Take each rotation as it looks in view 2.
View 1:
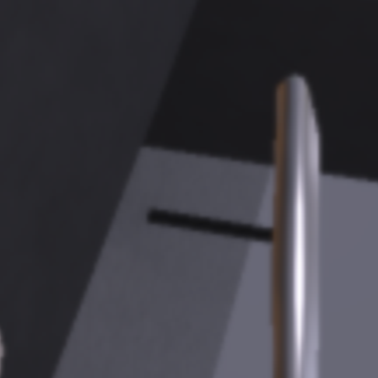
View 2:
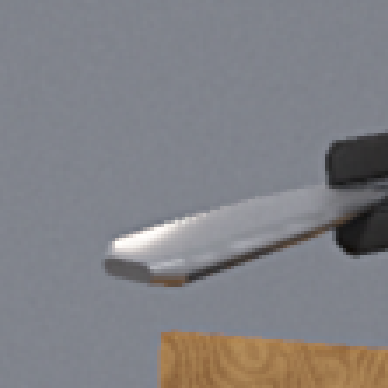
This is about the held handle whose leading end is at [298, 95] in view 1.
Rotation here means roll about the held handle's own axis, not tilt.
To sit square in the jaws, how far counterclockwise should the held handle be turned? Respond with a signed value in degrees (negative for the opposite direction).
10

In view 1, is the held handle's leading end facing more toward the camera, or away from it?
away

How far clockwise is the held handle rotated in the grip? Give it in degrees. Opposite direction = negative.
10
